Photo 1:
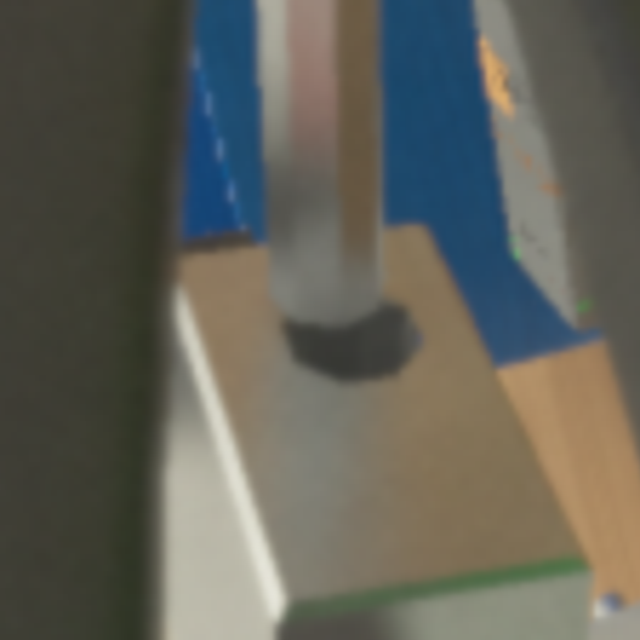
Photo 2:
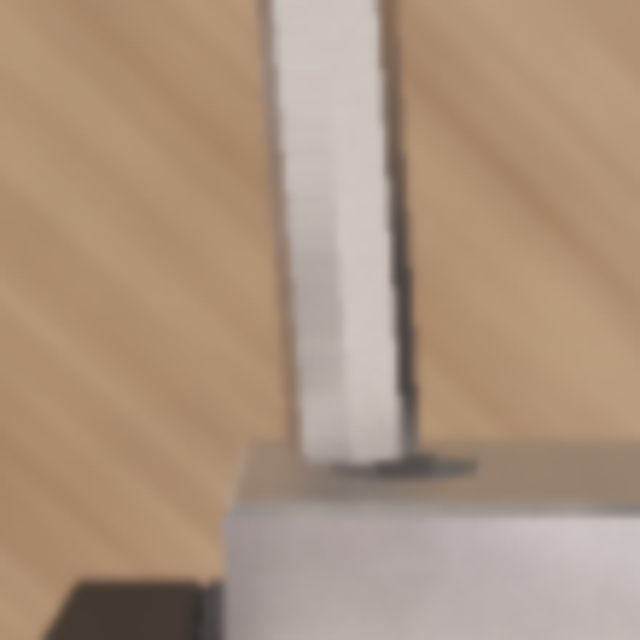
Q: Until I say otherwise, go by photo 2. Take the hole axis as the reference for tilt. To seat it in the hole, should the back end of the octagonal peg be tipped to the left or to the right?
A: right
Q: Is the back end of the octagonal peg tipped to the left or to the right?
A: left
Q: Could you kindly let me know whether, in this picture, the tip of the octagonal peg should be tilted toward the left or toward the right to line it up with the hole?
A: The tip should be tilted toward the left.
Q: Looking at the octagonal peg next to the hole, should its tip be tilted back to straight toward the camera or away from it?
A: Its tip should be tilted back toward the camera.
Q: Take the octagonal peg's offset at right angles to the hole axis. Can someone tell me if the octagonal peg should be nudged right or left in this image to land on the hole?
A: It should be nudged right.
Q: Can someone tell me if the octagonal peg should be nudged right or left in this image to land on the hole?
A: It should be nudged right.
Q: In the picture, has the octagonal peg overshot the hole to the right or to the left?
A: It has overshot to the left.
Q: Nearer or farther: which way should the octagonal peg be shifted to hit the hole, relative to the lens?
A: Farther
